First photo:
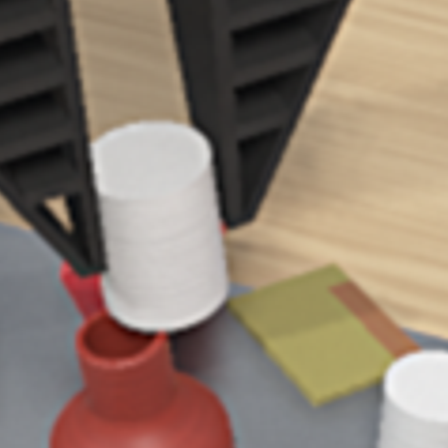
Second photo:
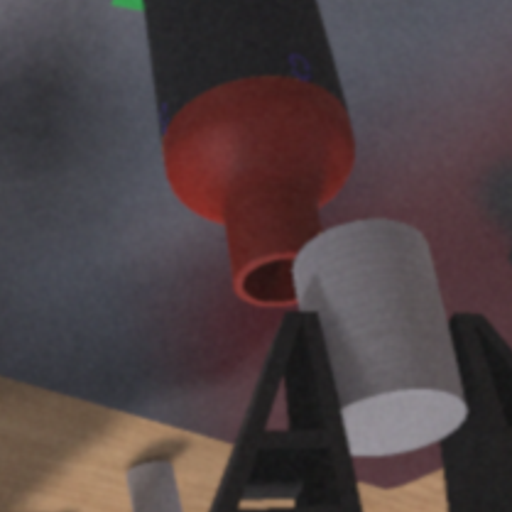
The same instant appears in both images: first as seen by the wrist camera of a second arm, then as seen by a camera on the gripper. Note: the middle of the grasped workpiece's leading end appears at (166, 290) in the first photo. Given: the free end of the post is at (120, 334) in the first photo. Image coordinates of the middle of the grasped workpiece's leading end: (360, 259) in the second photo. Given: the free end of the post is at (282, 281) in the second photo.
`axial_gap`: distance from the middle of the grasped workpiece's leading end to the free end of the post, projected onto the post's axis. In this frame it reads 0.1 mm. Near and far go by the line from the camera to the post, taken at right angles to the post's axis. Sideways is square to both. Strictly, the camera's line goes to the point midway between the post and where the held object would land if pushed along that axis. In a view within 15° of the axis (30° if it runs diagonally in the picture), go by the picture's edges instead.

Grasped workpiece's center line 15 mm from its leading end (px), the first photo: (152, 204)
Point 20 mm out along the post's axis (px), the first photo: (98, 218)
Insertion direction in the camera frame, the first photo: [0.15, 0.75, 0.64]
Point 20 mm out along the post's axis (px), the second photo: (305, 426)
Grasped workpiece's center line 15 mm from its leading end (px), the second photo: (382, 366)
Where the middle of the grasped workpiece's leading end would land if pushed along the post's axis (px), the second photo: (360, 258)
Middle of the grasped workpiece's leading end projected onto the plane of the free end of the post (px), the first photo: (166, 291)

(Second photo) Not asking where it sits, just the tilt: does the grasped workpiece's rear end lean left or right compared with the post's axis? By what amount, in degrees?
0°

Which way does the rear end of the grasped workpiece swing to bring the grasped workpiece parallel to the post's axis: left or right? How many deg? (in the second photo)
0°

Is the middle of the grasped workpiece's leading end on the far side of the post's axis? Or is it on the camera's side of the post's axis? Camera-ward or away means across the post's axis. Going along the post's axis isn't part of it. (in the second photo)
Camera's side

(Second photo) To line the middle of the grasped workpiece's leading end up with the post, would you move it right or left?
Left

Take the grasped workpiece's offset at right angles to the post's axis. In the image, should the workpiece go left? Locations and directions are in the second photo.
Yes
